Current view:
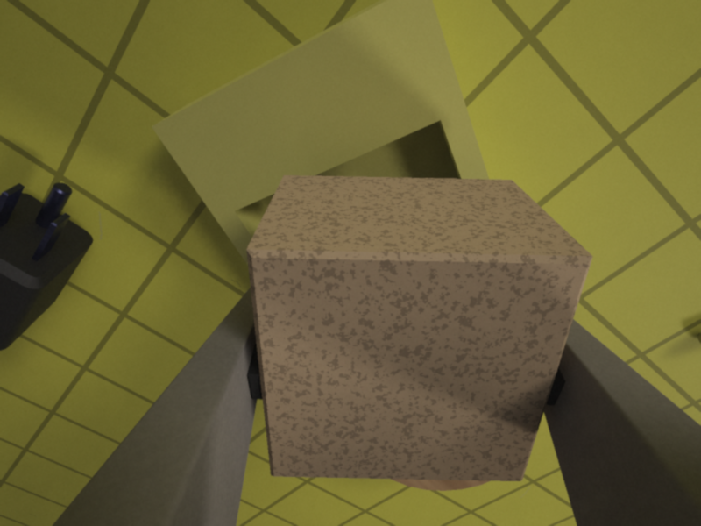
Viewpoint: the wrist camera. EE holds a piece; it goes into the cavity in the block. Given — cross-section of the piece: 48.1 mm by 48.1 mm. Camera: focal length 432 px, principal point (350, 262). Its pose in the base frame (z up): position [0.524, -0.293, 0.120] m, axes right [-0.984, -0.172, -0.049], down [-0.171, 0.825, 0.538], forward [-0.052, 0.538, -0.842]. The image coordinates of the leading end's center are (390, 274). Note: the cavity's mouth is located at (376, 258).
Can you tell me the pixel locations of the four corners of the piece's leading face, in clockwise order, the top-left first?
(288, 178), (505, 182), (473, 352), (297, 349)

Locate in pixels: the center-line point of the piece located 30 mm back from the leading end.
(402, 358)

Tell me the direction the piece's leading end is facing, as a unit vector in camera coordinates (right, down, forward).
[0.01, -0.47, 0.88]

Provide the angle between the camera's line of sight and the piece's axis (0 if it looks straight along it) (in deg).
30°

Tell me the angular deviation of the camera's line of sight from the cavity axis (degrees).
32°

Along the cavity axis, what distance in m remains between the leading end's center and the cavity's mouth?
0.0120 m

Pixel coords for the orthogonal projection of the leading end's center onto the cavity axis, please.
(376, 284)

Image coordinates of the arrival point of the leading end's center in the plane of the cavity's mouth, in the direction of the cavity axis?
(389, 248)

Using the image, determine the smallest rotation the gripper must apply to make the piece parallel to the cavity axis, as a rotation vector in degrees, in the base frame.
[-5, 1, 0]

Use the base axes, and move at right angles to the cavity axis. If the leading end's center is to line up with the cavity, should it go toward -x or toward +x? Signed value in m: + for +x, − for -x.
0.0028

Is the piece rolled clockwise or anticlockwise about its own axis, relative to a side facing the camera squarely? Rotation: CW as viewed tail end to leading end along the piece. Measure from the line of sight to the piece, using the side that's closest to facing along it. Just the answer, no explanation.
clockwise

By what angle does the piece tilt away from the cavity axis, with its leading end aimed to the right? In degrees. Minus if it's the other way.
-3

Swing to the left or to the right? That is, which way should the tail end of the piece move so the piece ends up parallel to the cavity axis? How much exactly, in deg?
left, 3°

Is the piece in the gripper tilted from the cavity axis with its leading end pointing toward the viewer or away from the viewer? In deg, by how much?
away, 4°

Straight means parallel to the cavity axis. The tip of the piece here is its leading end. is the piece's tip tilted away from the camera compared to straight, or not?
yes

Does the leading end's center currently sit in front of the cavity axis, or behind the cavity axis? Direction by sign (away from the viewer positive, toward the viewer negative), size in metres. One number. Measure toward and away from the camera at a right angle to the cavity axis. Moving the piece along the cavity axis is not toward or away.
-0.0028

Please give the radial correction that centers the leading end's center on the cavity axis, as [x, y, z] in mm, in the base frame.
[2.8, 3.5, 0.0]

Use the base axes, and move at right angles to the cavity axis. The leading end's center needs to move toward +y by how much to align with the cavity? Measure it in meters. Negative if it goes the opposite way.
0.0035

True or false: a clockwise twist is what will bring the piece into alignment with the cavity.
False

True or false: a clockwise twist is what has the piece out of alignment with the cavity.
True
